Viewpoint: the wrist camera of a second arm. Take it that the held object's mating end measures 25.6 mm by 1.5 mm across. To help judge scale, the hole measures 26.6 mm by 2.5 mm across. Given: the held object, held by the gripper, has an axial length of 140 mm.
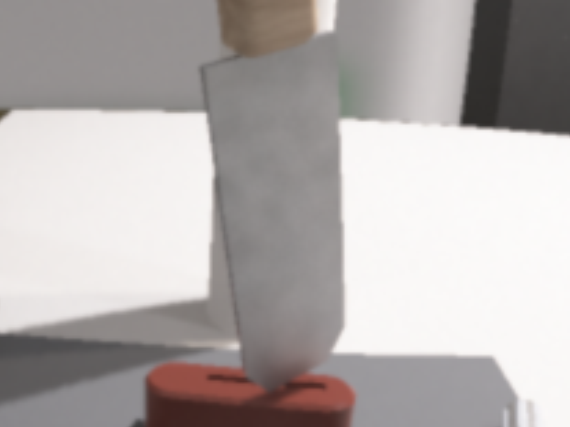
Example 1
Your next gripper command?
Tilt the held object's rear end 8° right and 16° away from the camera, pivoting on its tip. Twist it 35° clockwise, as seen from its rear end. Move the held object 6.9 mm left. Then slide it straight in.
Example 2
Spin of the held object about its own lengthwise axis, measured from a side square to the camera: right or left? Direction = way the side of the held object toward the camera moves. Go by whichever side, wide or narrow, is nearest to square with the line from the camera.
right
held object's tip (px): (298, 375)
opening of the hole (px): (266, 382)
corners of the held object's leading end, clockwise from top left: (267, 390), (325, 358), (327, 360), (269, 392)
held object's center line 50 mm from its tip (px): (282, 175)
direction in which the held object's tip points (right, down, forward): [0.09, 0.83, 0.54]
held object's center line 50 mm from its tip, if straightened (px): (320, 151)
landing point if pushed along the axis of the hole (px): (297, 384)
